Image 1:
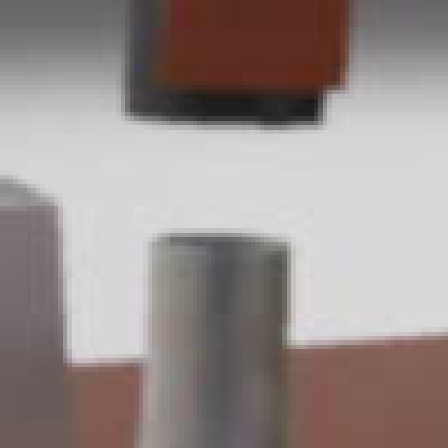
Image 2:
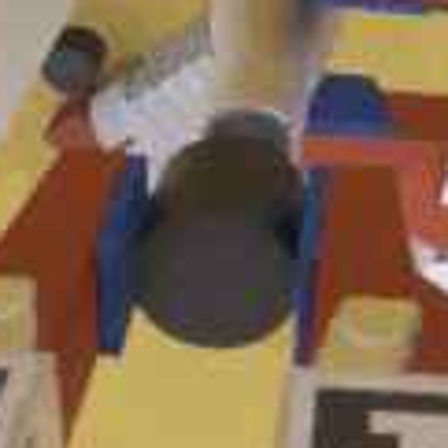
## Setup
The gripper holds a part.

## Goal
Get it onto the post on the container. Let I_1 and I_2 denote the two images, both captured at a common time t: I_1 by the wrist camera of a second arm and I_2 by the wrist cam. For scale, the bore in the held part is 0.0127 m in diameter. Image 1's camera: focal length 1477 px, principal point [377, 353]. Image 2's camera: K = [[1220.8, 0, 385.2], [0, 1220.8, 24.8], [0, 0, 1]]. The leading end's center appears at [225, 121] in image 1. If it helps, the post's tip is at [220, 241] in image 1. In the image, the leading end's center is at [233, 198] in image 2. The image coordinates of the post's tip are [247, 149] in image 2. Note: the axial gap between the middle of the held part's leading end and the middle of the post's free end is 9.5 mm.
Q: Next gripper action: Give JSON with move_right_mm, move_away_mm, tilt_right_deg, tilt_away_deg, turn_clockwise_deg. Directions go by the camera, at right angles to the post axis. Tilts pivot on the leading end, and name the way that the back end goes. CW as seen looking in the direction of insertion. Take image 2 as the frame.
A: {"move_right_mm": 0.4, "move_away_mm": 0.1, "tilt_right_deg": 0, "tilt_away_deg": 0, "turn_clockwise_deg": 0}

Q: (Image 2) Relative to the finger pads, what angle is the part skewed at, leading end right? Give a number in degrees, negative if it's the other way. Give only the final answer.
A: -0.1
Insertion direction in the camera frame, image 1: [-0.04, 0.98, 0.21]
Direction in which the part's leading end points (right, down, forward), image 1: [-0.04, 0.98, 0.21]
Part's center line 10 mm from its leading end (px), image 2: [219, 260]
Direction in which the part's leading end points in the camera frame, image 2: [0.02, -0.46, 0.89]
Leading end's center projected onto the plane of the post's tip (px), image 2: [244, 147]
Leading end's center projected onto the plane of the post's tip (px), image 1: [222, 241]
